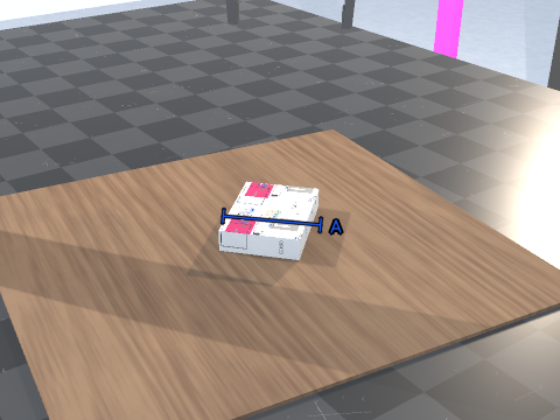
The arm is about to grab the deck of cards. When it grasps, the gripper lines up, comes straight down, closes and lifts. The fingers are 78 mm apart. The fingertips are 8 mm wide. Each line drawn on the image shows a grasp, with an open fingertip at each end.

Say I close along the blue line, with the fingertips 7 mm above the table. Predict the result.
It's held firmly, and lifts cleanly.
